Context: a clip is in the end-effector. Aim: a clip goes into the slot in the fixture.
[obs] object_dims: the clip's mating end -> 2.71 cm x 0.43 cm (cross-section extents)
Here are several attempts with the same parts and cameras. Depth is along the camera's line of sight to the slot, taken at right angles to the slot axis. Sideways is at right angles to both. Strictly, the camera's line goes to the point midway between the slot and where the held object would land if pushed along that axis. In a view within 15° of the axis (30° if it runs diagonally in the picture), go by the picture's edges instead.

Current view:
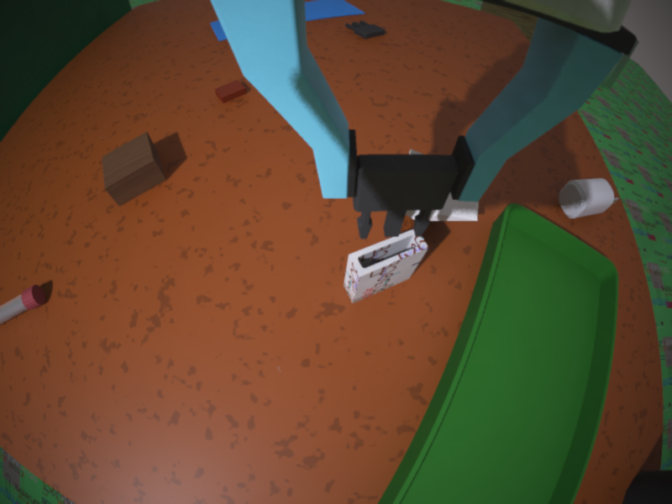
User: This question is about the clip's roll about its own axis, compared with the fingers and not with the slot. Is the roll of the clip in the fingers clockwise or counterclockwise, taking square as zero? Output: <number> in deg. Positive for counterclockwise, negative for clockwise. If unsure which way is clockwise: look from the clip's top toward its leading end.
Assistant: 3
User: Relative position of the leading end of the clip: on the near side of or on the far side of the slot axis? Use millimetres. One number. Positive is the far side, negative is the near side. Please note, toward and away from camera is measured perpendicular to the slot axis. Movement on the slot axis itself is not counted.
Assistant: 0.6
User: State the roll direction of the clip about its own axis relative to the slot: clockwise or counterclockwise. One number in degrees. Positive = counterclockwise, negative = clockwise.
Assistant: -21
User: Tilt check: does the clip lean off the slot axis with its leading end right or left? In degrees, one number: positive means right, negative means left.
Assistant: 3
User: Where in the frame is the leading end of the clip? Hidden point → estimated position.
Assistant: (390, 232)
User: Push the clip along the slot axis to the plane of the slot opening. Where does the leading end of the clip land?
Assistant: (385, 247)

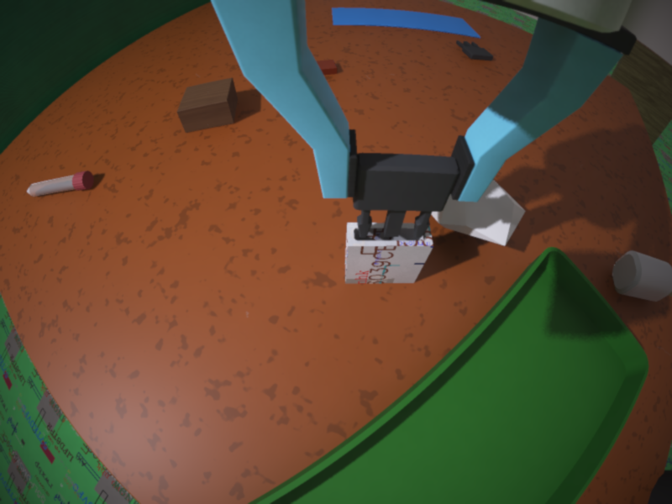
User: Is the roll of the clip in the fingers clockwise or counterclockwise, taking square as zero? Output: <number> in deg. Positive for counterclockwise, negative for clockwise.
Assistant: 0
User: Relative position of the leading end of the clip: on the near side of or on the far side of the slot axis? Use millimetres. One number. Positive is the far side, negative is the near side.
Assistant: 0.0
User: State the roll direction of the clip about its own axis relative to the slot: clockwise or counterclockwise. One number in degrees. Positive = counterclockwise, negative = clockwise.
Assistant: 0
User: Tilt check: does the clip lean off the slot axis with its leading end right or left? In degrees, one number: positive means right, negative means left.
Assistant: 0
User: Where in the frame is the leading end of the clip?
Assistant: (390, 232)
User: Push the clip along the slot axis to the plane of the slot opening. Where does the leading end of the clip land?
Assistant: (390, 234)

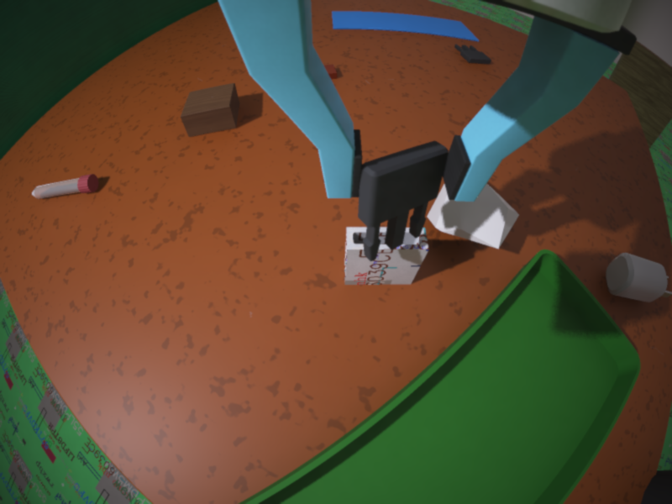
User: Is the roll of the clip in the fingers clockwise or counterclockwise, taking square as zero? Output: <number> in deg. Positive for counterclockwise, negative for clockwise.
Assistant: 32
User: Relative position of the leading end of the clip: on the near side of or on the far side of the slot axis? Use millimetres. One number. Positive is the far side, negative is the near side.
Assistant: -7.3
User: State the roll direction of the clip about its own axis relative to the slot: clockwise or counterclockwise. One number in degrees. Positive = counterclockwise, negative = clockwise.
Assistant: 32
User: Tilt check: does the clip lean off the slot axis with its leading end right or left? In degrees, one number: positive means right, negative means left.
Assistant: 4
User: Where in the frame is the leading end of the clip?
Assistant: (393, 244)
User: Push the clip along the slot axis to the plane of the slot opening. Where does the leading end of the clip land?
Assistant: (390, 254)

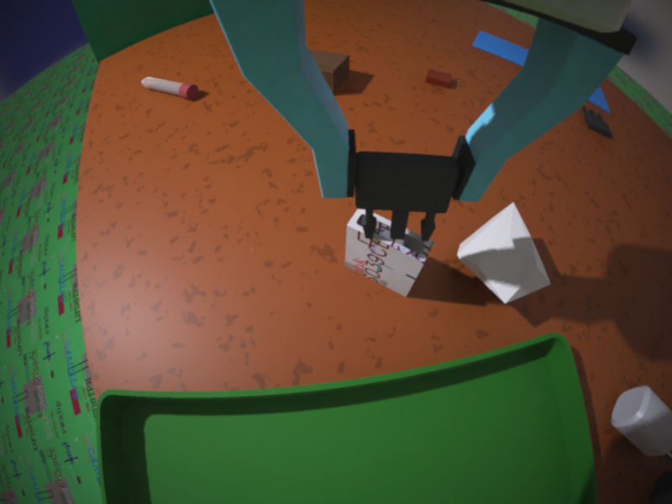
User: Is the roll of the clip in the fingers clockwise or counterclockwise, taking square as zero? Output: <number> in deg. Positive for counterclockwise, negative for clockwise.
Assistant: -6
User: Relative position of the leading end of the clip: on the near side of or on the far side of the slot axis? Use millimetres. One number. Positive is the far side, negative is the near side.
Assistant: -0.9
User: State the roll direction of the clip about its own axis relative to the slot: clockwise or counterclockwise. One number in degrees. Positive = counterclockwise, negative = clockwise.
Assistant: 24
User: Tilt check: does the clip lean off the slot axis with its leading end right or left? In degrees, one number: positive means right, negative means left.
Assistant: 5
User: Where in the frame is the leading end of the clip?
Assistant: (397, 235)
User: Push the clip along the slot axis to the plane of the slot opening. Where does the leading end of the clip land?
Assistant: (396, 237)

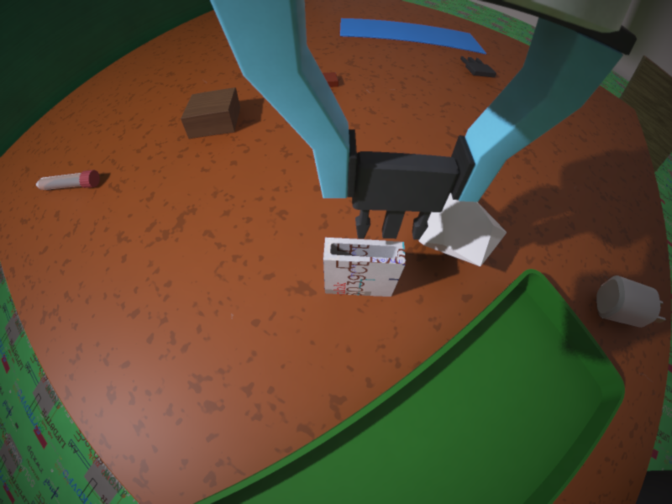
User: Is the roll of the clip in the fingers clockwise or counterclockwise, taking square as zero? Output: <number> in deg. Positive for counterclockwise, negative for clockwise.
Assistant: 0
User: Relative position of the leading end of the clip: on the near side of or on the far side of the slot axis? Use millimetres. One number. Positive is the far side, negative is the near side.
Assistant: 2.6
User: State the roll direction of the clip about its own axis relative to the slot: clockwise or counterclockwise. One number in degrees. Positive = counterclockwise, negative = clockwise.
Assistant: 3
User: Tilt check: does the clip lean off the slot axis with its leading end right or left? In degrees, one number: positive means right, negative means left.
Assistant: -1
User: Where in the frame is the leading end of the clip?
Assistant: (388, 234)
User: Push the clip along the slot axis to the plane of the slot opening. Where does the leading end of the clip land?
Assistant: (384, 249)

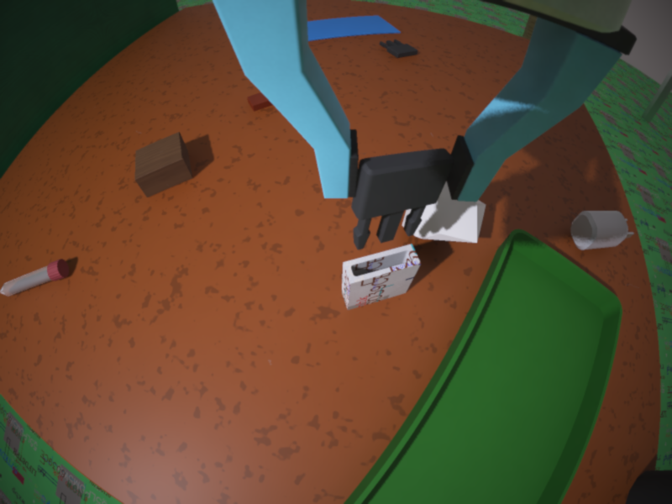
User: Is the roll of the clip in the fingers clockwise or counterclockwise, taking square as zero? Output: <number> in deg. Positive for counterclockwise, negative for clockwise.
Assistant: 21
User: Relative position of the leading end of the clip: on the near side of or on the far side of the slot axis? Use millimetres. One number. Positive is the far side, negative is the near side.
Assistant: -1.2
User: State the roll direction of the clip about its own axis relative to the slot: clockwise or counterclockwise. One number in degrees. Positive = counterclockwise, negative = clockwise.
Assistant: 4
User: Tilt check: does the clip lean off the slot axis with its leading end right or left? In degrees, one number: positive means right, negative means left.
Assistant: -3
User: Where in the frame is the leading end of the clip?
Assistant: (384, 238)
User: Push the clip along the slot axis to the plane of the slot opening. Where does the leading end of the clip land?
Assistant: (377, 264)

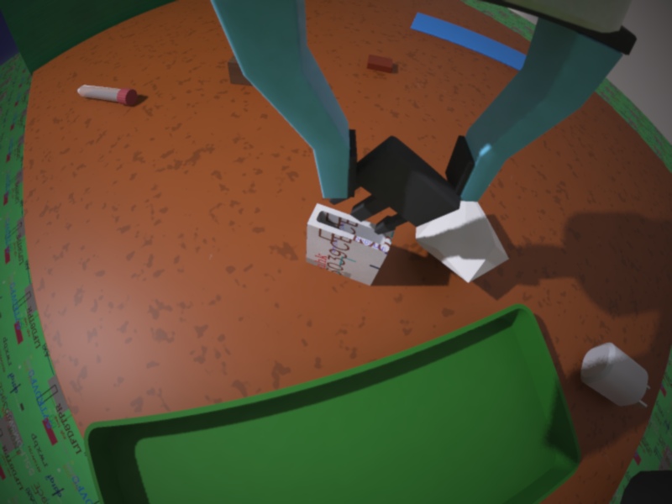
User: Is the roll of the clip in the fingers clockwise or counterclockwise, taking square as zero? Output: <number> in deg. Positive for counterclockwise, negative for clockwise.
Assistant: -22
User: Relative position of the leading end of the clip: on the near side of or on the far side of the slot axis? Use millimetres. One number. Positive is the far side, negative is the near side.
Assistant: 2.2
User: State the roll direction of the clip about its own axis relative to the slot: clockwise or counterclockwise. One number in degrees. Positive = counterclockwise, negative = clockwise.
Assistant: 1
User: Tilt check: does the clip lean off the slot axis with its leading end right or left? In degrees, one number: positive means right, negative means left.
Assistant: -26
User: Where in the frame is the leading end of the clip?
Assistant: (356, 214)
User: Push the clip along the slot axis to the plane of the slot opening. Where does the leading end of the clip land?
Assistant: (353, 223)

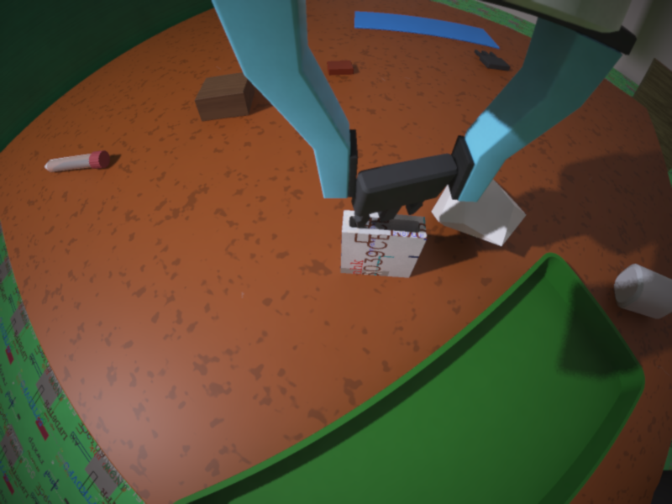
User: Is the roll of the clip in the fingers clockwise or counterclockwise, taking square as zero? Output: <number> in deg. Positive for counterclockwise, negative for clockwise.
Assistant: 16
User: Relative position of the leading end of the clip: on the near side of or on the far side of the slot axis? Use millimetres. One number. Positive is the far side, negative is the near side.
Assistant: 2.6
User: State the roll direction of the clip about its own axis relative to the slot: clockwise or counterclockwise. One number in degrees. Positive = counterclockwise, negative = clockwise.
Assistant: 22
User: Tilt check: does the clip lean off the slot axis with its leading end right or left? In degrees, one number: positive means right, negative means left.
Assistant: -7
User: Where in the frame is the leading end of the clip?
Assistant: (385, 216)
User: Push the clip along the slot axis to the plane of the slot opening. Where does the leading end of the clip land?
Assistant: (384, 218)
